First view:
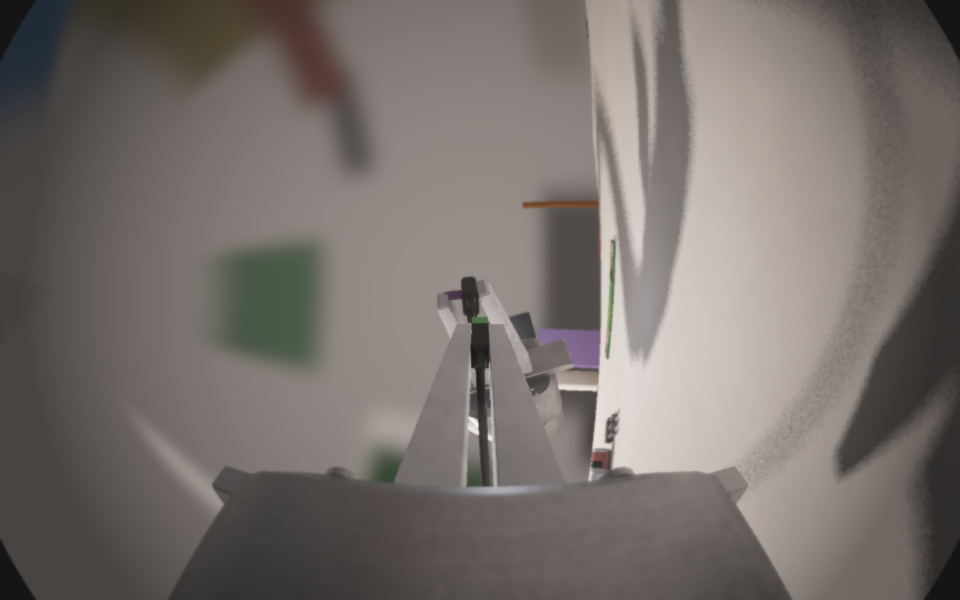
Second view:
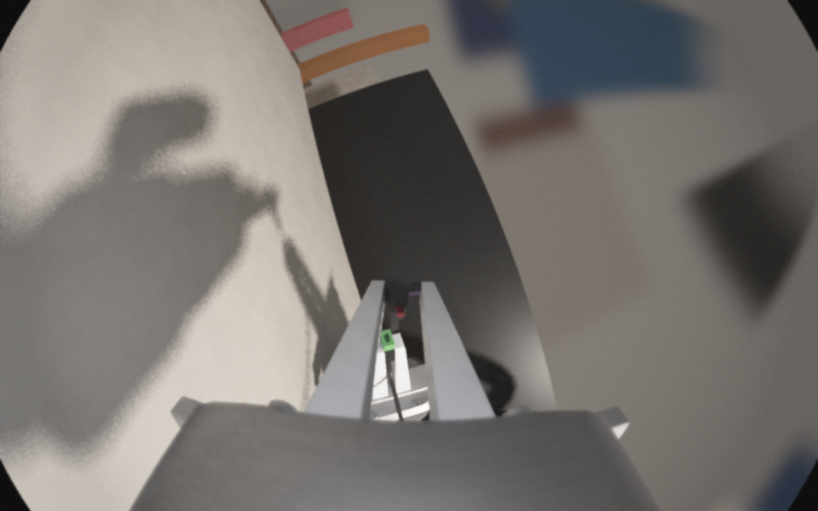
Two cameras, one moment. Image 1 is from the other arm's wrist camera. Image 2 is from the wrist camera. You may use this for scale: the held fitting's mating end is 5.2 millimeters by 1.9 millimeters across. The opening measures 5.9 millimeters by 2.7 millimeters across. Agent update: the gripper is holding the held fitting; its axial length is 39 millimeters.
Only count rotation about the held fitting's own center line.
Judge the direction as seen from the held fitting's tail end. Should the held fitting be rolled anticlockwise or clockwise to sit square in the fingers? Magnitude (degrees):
15 deg clockwise
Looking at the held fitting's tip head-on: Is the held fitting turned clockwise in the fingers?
Yes
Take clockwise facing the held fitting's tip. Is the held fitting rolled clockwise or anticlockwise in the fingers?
Clockwise
